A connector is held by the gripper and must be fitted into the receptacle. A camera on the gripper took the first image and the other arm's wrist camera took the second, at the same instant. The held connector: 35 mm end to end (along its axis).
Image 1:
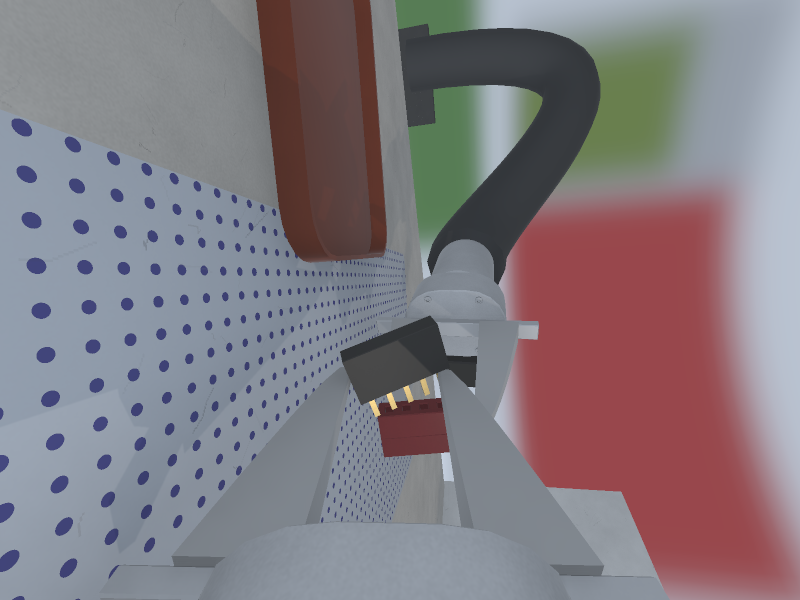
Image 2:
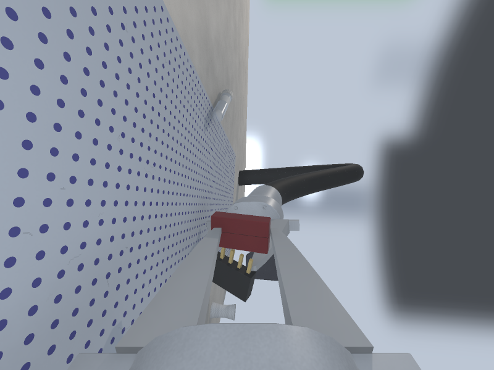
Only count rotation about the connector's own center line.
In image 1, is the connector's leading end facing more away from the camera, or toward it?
away
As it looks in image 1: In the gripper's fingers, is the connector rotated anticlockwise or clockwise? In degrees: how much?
anticlockwise, 16 degrees
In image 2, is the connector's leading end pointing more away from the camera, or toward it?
toward
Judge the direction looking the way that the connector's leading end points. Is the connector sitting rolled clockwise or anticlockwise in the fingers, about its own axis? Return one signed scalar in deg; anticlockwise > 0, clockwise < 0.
16
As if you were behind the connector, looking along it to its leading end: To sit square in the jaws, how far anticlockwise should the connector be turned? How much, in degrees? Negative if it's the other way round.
-16
